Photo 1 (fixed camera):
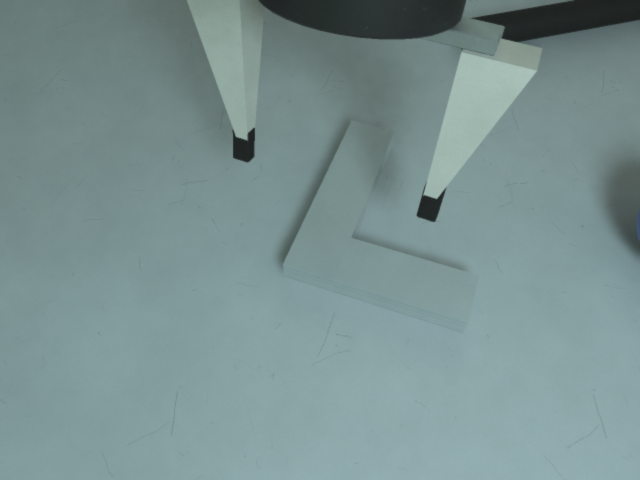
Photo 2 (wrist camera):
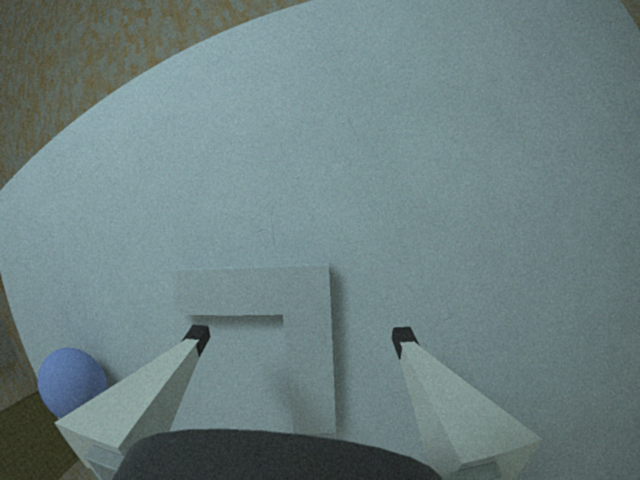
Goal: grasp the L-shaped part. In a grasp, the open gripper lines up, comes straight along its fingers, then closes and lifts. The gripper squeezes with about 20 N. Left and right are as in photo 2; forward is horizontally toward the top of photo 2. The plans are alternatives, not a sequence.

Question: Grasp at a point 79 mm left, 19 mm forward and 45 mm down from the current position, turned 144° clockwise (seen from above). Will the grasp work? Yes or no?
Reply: No

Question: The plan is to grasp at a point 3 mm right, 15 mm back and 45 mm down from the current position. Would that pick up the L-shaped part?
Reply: Yes.

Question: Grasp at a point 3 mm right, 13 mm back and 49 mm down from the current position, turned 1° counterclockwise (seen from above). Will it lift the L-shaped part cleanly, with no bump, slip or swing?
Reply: Yes.

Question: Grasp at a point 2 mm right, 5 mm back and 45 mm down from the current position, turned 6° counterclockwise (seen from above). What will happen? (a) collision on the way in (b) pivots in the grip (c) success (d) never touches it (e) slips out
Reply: c

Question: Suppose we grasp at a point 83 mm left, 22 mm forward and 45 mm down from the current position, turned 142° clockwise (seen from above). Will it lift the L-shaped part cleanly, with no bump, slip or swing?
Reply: No.

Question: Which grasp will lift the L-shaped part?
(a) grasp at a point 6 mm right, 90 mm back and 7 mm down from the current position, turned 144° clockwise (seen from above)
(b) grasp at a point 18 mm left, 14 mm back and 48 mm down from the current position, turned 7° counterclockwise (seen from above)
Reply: (b)

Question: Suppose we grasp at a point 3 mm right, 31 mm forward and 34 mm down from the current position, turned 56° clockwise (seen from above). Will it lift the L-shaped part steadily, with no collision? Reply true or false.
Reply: false

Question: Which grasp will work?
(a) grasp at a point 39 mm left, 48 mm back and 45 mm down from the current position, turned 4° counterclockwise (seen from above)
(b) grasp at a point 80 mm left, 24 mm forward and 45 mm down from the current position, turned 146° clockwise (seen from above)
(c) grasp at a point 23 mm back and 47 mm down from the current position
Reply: (c)

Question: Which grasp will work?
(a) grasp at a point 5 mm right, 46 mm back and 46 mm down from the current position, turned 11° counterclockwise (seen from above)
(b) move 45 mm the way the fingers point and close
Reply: (a)

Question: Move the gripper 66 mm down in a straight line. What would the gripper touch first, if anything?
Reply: The L-shaped part

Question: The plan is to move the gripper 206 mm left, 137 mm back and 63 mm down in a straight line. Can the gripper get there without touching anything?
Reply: No

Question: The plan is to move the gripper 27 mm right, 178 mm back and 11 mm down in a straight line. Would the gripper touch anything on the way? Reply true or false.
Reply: false
